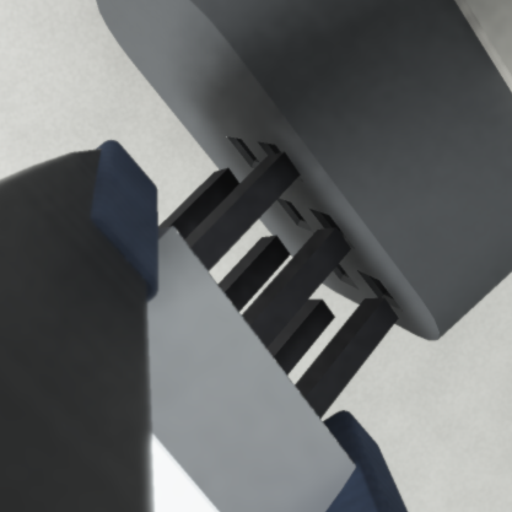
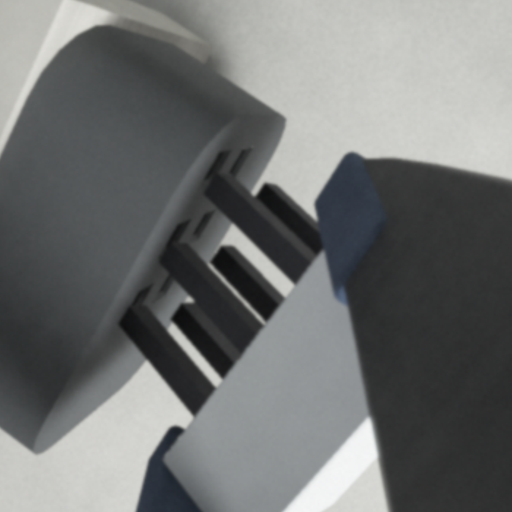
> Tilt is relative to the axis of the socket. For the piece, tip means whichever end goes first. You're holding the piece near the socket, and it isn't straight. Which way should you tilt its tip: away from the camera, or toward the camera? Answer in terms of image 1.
toward

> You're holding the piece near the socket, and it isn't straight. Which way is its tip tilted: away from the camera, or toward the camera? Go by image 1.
away

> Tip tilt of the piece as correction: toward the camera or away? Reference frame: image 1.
As correction, the tip should be tilted 21° toward the camera.

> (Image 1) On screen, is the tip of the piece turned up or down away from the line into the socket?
up

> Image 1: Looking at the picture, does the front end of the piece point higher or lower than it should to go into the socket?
higher

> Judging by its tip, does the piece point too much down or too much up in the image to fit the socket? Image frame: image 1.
up

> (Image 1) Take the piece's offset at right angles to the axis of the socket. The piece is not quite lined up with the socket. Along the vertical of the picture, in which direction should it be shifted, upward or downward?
Upward

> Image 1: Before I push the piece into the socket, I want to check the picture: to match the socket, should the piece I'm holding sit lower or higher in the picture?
higher

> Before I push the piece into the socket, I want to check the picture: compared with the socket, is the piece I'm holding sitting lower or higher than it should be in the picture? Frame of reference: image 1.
lower

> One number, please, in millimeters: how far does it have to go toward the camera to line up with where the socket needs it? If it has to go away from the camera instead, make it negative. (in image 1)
-4 mm

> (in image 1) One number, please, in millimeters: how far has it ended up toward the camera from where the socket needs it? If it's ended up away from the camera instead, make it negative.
+4 mm

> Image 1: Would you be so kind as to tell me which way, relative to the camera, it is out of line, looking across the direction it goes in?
Toward the camera

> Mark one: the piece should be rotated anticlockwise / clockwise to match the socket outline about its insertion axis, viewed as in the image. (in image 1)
clockwise

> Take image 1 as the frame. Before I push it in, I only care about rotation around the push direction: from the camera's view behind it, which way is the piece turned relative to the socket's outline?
Counterclockwise
